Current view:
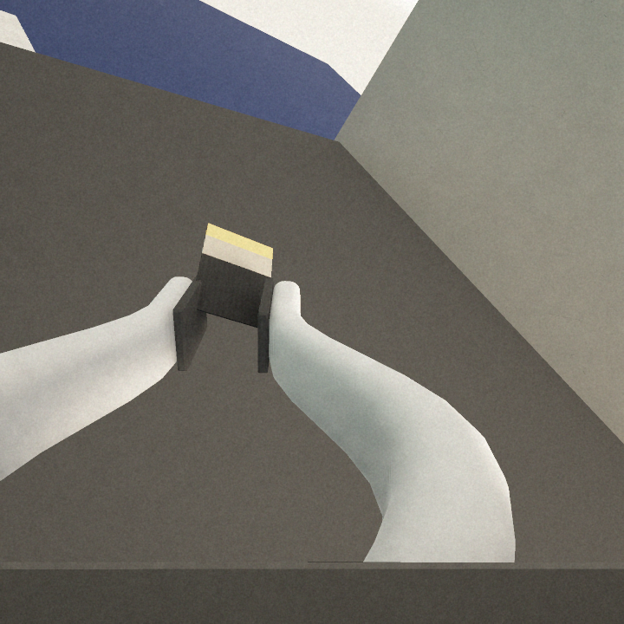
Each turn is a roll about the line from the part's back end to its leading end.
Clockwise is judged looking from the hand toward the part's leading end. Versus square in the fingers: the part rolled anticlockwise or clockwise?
clockwise
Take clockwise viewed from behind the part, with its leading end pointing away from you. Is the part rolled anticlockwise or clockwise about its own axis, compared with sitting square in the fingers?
clockwise
